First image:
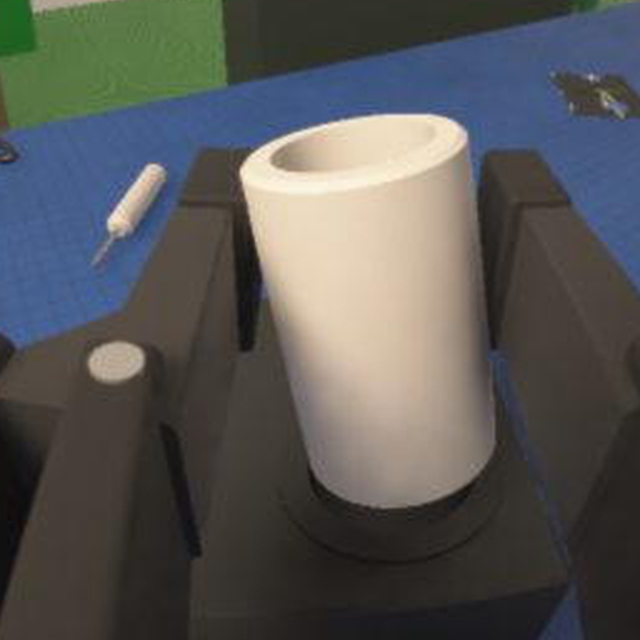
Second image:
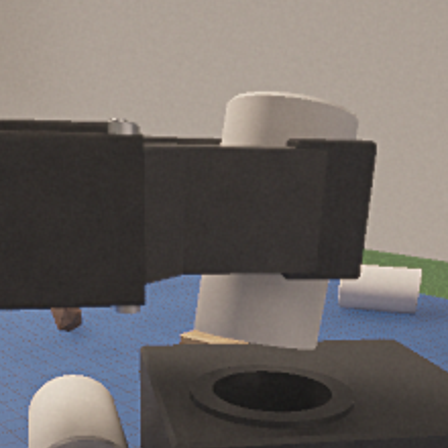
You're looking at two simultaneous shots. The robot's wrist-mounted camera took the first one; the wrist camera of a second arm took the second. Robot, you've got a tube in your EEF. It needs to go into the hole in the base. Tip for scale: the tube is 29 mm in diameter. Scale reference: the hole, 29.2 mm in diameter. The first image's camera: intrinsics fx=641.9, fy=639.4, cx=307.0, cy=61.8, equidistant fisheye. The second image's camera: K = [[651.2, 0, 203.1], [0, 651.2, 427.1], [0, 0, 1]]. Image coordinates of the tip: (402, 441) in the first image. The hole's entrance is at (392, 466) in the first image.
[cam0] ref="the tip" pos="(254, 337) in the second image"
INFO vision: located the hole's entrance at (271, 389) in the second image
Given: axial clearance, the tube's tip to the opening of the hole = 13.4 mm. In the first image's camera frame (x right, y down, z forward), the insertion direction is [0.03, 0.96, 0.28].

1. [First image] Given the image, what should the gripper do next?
Swing the tube's tail end 10 degrees right and 7 degrees towards the camera, pivoting on its tip. Shift the tube 1.3 mm left and 5.0 mm away from the camera. Then guide it straight in.
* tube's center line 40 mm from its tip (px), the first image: (364, 214)
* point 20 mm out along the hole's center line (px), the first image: (397, 390)
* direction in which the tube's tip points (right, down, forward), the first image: [0.18, 0.98, 0.13]
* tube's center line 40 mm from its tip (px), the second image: (285, 158)
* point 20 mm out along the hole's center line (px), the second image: (277, 309)
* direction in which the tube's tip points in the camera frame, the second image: [-0.15, 0.96, 0.23]
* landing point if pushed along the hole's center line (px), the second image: (251, 391)
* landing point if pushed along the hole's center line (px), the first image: (397, 488)
